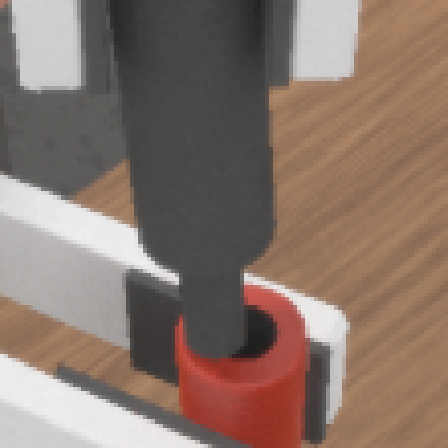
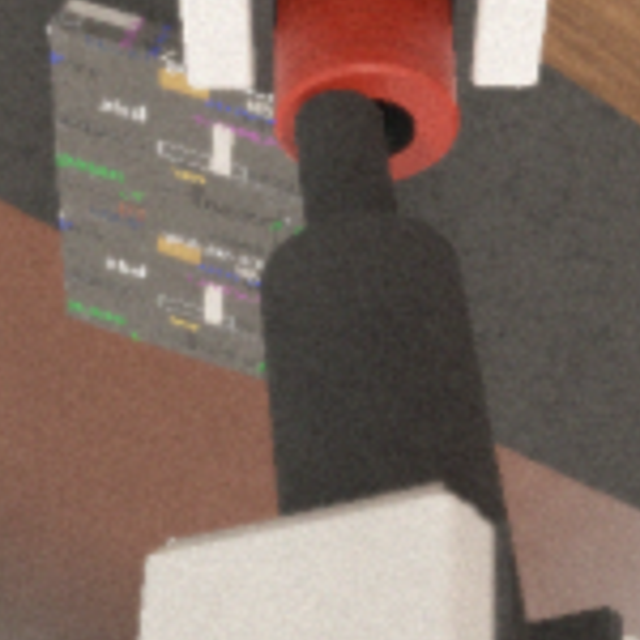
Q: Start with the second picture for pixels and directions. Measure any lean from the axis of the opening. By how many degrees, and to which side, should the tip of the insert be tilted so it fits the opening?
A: 5° to the right

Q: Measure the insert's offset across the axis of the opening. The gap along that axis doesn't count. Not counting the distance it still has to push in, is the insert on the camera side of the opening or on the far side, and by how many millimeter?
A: On the camera side, 2 mm.

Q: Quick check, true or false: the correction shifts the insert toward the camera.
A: False

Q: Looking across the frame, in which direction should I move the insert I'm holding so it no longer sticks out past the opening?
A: To the right.

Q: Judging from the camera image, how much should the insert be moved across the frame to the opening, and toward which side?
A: 2 mm toward the right

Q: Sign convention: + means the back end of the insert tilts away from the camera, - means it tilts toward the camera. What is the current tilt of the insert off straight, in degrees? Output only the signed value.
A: -6

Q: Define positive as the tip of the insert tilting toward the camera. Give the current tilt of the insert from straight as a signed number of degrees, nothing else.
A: -6

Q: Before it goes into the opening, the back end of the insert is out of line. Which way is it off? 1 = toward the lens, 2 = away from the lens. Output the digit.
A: 1
